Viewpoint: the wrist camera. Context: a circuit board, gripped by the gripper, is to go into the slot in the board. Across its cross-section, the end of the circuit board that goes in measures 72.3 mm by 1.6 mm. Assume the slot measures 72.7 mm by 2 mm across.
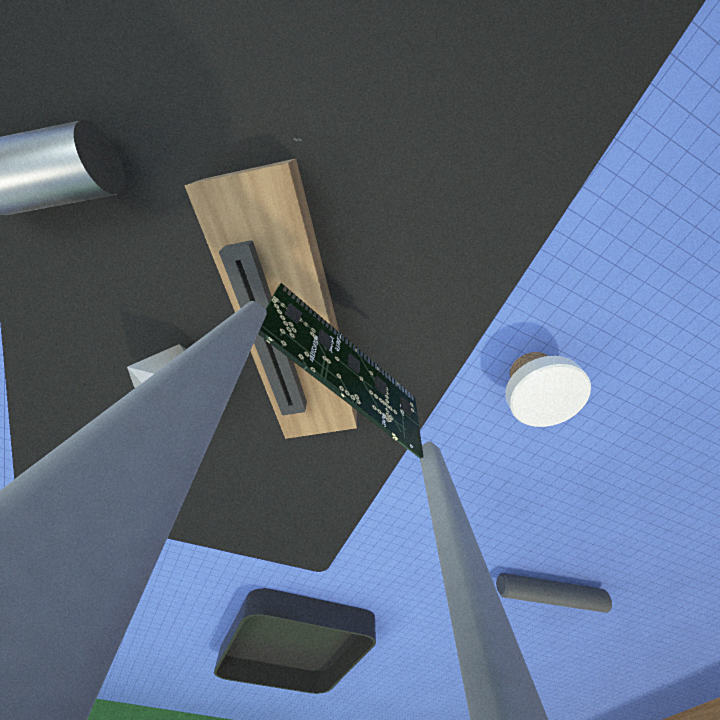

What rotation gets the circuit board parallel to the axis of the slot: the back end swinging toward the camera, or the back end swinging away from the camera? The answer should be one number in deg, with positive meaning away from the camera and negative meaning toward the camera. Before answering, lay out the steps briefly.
Leading end at x=352, y=345
30 mm back along its center line: x=348, y=394
If it were straight, that would be at x=351, y=391
The difference has a component of 3.1 px away from the camera
At about 2.52 px/mm, that's 3.1 / 2.52 = 1.2 mm
Its back end leans asin(1.2 / 30) = 2° that way, so its leading end points toward the camera
So: -2
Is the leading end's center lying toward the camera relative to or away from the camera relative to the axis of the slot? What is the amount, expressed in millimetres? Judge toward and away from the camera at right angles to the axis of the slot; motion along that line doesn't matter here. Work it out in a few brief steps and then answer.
Leading end at x=352, y=345, slot at x=267, y=341
Gap along the axis ≈ 15.9 mm
Pushed straight in, it lands at x=353, y=327
Its miss has a component of 33.5 px toward the camera
Scale that way ≈ 2.04 px/mm
Offset = 33.5 / 2.04 = 16.4 mm
So: Toward, 16.4 mm
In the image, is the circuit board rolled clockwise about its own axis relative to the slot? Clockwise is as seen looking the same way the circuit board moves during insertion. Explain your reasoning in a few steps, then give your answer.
Across its leading end, its midline runs from x=283, y=286 to x=411, y=395
Matched to the slot, that would run from x=332, y=260 to x=368, y=412
So it's rolled about 34° counterclockwise
So: No
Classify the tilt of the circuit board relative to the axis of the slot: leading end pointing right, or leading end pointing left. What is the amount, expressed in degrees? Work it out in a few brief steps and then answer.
Leading end at x=352, y=345
30 mm back along its center line: x=348, y=394
If it were straight, that would be at x=351, y=391
The difference has a component of 2.2 px left
At about 3.06 px/mm, that's 2.2 / 3.06 = 0.7 mm
Its back end leans asin(0.7 / 30) = 1° that way, so its leading end points right
So: Right, 1 deg
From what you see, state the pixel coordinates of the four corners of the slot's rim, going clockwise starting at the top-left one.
x=236, y=263, x=241, y=262, x=292, y=403, x=288, y=404
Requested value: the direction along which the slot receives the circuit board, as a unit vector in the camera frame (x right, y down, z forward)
[0.00, -0.53, 0.85]
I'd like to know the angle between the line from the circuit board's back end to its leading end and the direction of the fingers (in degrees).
4 deg
